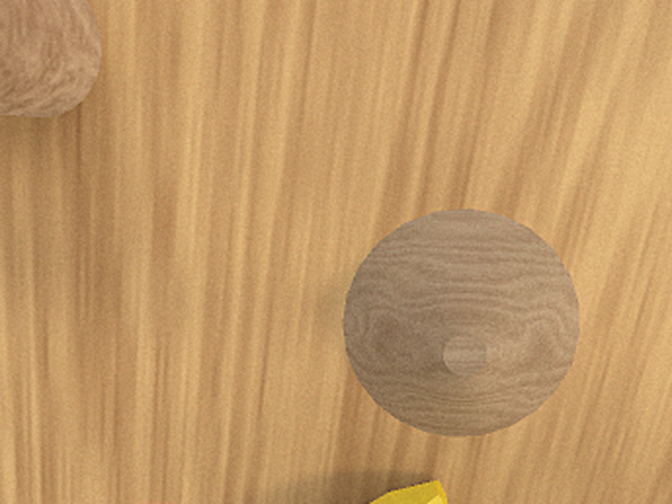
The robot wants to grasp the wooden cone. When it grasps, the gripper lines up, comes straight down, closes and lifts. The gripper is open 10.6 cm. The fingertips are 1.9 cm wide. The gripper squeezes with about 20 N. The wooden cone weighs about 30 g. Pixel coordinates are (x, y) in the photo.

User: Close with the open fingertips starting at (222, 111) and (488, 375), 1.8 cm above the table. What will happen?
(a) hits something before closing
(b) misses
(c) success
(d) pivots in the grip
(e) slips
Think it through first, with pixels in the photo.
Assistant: Way in: a finger hits the wooden cone at (491, 378).
Answer: a
